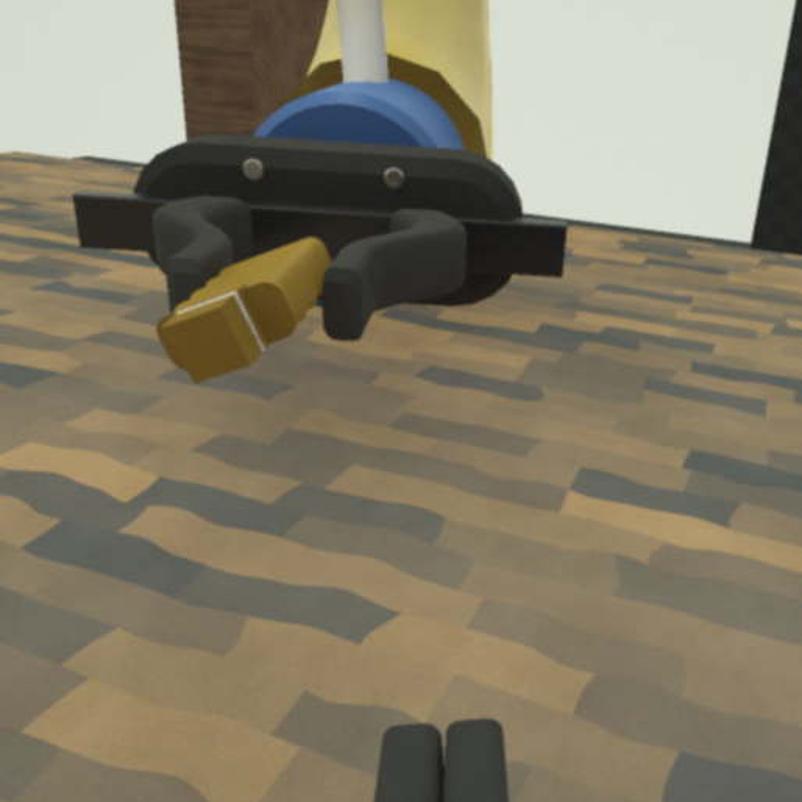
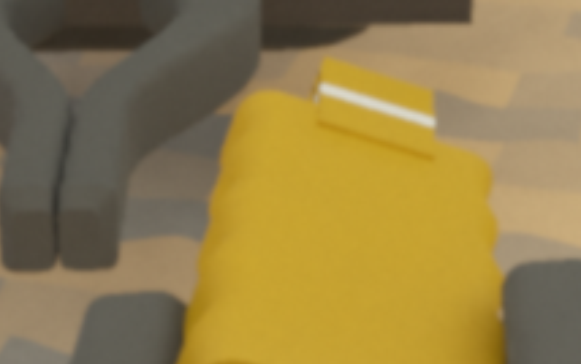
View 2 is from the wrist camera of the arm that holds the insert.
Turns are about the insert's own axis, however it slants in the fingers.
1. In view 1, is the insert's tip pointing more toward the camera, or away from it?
Toward

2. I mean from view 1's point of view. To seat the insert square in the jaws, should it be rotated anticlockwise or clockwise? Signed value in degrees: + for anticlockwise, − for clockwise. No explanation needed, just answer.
-23

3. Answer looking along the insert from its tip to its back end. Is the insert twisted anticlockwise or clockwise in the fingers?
Anticlockwise
